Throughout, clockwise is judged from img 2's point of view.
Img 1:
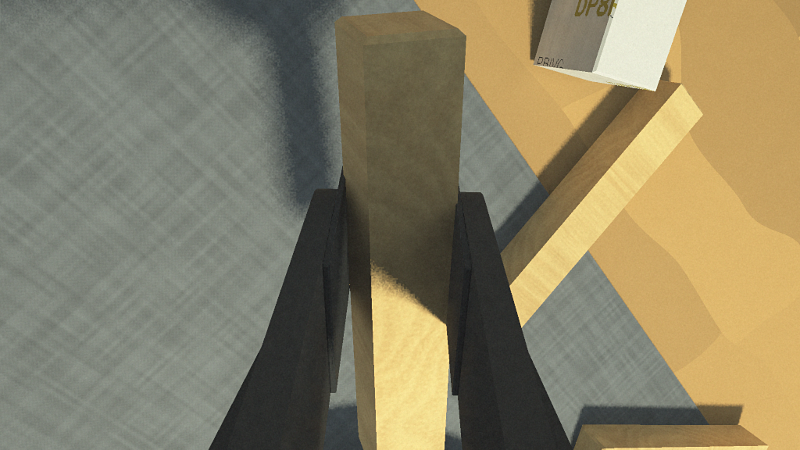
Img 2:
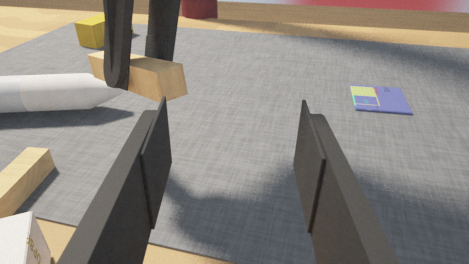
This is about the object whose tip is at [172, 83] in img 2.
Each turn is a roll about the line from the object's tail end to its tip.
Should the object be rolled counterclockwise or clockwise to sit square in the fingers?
Clockwise

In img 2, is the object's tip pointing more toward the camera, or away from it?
Toward
